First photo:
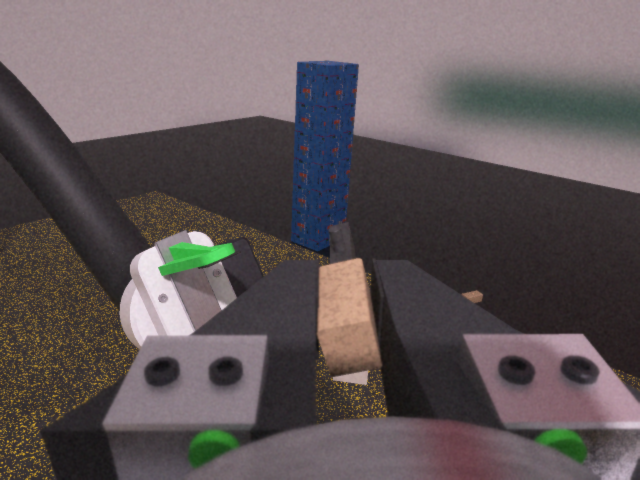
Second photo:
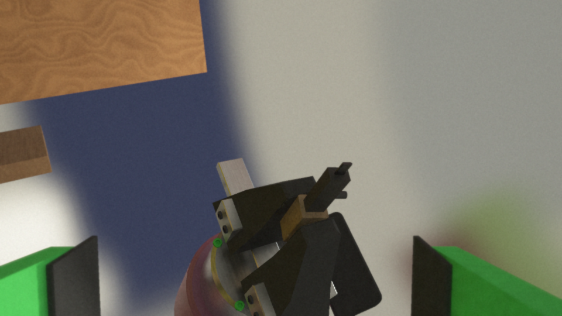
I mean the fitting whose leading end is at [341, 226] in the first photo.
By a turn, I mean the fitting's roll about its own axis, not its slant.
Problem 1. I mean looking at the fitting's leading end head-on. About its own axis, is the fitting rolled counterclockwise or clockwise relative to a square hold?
Clockwise
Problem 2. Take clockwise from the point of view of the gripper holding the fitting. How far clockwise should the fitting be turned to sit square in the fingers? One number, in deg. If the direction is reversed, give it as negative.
15
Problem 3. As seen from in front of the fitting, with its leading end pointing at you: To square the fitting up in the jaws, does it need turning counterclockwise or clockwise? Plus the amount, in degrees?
Counterclockwise, 15°
